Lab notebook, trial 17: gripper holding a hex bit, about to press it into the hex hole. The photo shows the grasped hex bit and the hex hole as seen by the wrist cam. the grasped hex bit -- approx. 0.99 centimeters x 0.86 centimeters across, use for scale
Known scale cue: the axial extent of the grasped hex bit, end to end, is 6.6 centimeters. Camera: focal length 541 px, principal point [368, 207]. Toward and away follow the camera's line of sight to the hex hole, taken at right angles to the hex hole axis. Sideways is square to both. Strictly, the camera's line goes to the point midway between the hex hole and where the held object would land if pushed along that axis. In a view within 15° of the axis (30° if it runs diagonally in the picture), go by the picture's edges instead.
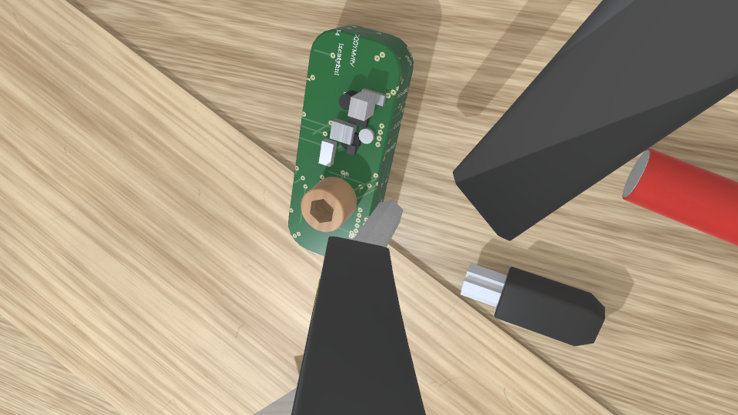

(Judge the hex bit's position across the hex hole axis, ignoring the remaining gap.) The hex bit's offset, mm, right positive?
18.1 mm
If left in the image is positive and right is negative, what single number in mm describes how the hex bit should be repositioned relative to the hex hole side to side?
+18.1 mm
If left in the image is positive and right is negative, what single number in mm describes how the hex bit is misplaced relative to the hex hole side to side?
-18.1 mm
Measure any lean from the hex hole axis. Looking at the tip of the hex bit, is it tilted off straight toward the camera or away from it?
Away
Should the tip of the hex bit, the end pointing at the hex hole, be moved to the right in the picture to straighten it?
Yes
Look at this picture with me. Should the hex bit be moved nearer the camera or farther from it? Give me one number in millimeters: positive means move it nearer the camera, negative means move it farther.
-22.1 mm
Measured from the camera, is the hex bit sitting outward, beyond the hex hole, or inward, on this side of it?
Inward
